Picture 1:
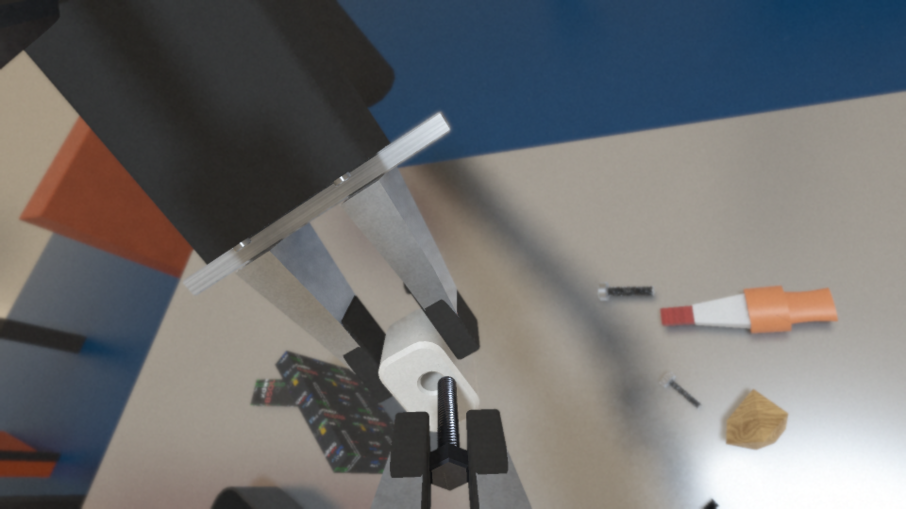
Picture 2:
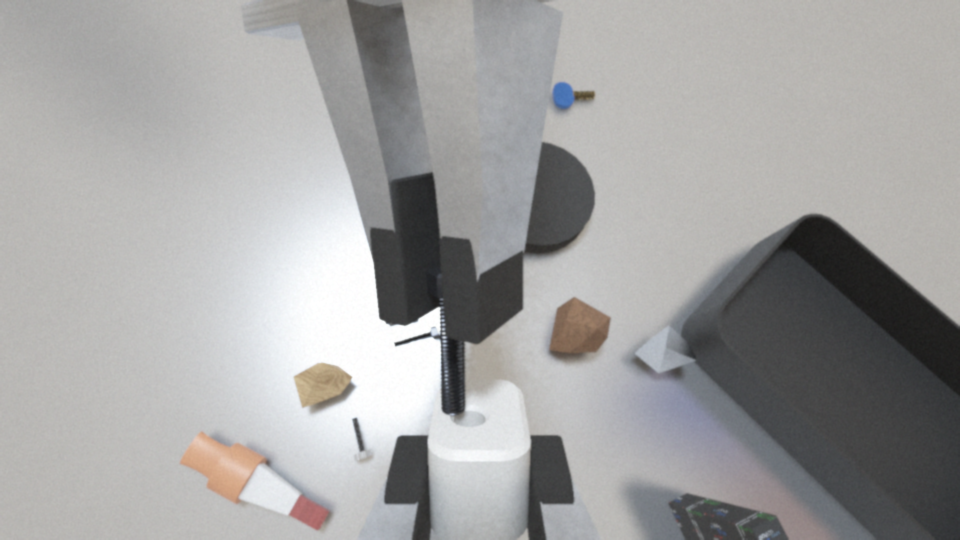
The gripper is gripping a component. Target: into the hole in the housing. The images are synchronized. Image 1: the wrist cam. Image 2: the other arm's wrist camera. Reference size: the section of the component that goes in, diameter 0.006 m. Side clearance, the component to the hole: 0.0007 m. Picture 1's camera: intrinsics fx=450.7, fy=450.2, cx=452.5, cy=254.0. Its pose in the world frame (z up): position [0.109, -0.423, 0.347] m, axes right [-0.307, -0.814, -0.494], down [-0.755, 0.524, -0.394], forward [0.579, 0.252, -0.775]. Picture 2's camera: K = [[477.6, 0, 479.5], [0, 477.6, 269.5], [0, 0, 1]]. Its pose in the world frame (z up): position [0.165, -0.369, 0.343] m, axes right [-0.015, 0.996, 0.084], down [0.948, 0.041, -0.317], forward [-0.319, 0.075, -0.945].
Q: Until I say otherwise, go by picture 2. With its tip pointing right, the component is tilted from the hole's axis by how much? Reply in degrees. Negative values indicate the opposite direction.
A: 0
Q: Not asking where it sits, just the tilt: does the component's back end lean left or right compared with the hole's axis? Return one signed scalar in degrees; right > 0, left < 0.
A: 0
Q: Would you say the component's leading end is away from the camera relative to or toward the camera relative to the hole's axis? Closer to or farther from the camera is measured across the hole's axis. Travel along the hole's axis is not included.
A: away
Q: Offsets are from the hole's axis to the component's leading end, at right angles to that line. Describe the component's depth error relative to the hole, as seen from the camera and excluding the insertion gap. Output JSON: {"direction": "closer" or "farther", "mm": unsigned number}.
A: {"direction": "farther", "mm": 2.5}
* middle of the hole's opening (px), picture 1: [432, 383]
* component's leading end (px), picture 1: [446, 383]
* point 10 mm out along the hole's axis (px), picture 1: [431, 405]
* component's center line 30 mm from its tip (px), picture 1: [449, 461]
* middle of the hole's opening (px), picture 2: [469, 415]
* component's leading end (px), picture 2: [453, 409]
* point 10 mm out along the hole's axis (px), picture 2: [469, 376]
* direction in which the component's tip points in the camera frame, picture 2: [0.00, 0.97, 0.26]
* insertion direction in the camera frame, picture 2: [0.00, 0.97, 0.26]
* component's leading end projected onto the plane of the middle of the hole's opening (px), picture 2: [453, 410]
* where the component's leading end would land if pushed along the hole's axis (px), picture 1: [446, 383]
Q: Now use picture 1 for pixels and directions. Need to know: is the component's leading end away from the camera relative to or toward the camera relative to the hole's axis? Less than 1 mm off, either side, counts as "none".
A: none
